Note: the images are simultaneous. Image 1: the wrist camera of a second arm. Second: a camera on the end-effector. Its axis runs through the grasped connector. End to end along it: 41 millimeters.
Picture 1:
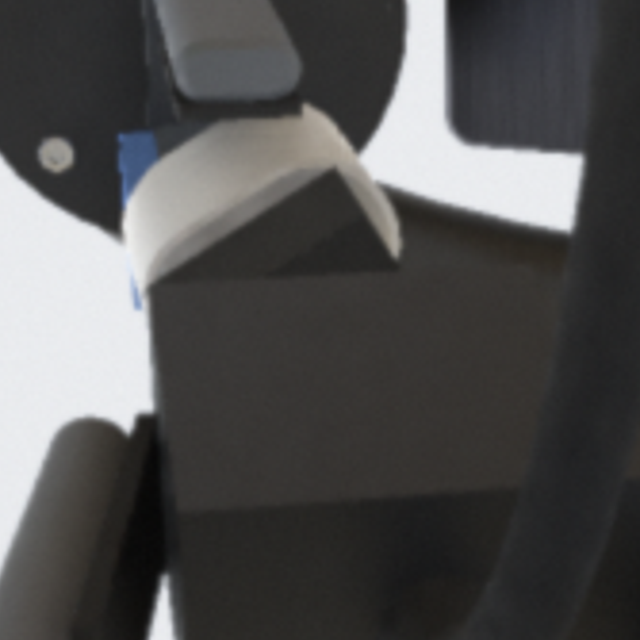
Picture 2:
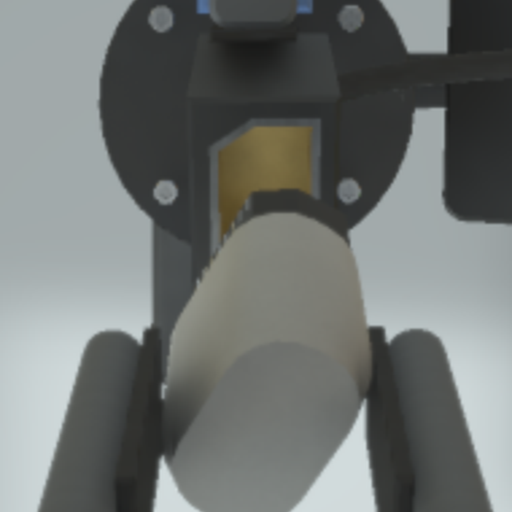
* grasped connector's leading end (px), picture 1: x=300, y=327
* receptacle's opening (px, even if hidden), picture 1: x=348, y=385
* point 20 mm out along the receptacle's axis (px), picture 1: x=315, y=296
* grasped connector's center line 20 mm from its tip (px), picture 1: x=263, y=250
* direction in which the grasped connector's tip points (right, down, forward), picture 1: [0.21, 0.39, -0.89]
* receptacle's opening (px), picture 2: x=264, y=205
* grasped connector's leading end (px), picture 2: x=263, y=259
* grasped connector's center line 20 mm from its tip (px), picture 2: x=263, y=335
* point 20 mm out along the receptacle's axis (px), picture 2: x=265, y=262
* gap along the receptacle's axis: 13 mm
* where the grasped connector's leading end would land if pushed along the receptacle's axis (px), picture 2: x=262, y=221
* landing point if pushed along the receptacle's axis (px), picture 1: x=321, y=390
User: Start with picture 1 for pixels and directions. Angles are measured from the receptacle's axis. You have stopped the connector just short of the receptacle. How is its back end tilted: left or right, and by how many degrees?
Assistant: Left, 3°
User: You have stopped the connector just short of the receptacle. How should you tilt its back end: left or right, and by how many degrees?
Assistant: Right, 3°
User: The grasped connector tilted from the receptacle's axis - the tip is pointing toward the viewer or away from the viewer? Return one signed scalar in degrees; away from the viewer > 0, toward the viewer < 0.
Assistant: +1
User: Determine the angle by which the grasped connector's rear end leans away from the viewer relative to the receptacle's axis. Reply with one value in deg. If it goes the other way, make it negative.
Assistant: -1
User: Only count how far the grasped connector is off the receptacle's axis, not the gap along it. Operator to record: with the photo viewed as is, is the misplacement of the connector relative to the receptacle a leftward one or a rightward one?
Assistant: Leftward
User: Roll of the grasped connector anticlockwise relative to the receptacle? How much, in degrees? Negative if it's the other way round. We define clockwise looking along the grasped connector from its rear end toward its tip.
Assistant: -30
